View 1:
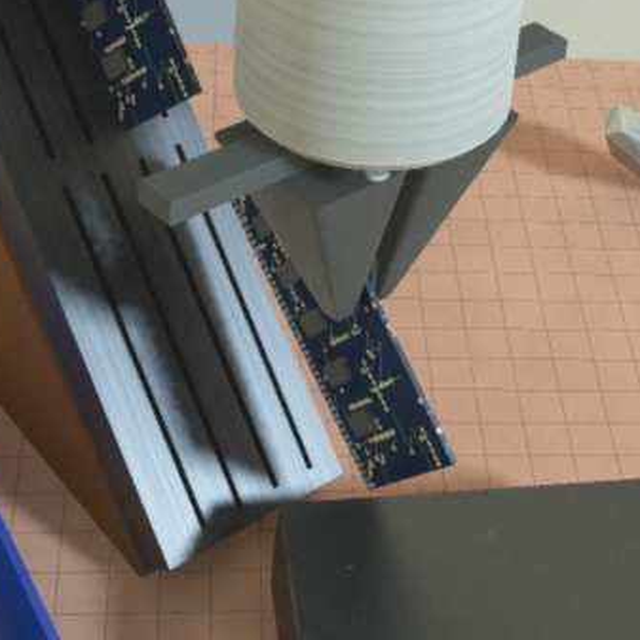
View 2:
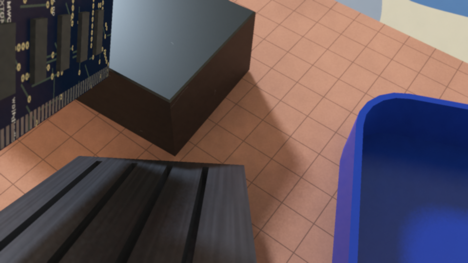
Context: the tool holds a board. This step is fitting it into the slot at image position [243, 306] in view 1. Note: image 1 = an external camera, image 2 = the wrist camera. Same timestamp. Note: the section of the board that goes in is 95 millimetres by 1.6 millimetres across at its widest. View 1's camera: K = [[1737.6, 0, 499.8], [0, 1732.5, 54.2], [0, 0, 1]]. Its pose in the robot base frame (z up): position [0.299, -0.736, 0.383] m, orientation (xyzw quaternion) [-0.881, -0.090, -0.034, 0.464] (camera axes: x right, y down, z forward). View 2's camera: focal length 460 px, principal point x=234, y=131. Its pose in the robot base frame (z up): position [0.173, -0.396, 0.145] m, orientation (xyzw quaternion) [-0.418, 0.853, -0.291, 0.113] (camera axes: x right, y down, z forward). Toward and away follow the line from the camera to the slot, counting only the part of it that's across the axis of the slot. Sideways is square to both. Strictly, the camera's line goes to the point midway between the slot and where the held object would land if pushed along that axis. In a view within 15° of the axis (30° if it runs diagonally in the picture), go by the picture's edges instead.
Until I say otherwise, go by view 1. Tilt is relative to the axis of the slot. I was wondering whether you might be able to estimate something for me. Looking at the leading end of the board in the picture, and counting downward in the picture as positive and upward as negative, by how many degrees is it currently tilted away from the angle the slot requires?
+6°

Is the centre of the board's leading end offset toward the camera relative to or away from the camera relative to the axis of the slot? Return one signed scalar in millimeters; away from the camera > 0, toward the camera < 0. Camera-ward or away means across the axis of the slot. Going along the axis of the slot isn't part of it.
1.4

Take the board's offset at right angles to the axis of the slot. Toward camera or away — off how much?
1.4 mm away from the camera.

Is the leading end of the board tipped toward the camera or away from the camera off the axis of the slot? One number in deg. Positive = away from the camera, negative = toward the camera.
6
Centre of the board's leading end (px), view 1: x=291, y=323
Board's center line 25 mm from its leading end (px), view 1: x=326, y=304
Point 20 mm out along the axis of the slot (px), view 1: x=277, y=296
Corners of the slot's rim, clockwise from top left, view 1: x=176, y=152, x=183, y=149, x=310, y=460, x=304, y=463
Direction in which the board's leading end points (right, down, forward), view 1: [-0.45, 0.33, 0.83]
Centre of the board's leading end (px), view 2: x=51, y=113
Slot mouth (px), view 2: x=39, y=212
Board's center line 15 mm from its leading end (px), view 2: x=53, y=48
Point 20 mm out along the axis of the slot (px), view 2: x=38, y=123
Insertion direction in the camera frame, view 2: [-0.06, 0.98, 0.17]
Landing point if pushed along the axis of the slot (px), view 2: x=52, y=200
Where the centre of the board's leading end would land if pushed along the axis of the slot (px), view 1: x=255, y=332

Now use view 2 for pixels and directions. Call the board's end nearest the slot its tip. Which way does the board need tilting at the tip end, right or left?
Right

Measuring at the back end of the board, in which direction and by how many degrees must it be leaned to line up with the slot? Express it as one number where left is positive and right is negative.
+2°
